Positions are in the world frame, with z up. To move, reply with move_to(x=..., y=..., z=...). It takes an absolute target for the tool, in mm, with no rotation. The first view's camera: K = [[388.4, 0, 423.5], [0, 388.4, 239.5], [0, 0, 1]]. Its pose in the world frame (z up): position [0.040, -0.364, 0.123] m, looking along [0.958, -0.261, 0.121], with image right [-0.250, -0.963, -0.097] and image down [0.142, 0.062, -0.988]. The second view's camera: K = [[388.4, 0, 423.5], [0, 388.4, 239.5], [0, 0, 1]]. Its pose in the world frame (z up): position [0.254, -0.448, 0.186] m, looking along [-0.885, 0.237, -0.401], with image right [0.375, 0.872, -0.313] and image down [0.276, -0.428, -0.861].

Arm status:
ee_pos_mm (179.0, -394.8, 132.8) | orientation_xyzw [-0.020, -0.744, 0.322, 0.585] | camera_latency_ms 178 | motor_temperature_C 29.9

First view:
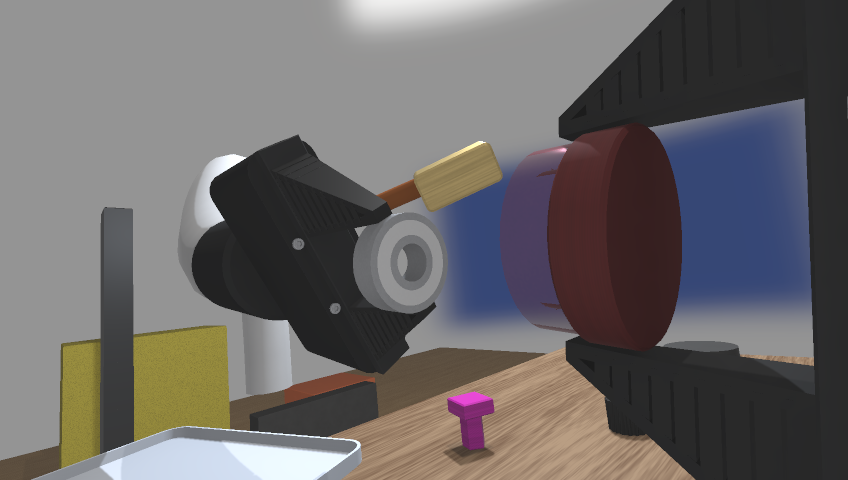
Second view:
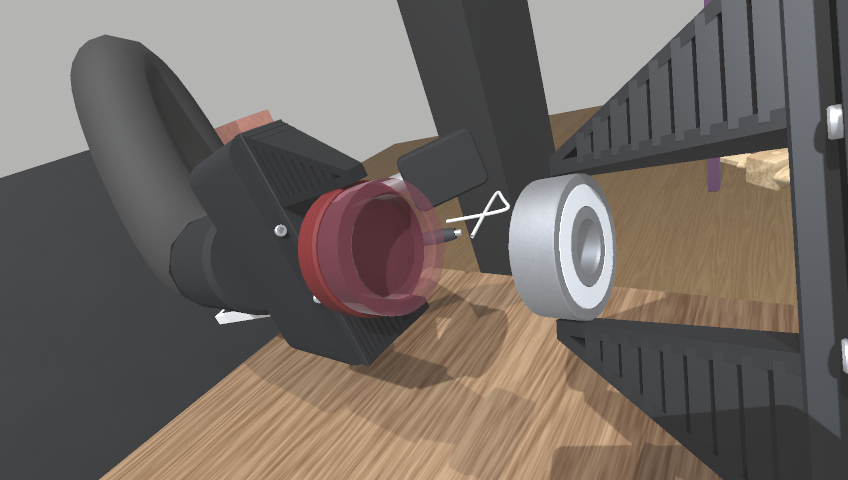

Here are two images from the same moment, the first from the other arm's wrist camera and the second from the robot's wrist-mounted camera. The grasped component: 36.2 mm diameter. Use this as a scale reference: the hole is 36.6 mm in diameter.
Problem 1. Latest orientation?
[-0.020, -0.744, 0.322, 0.585]
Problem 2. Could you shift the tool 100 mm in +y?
move_to(x=179.0, y=-294.8, z=132.8)
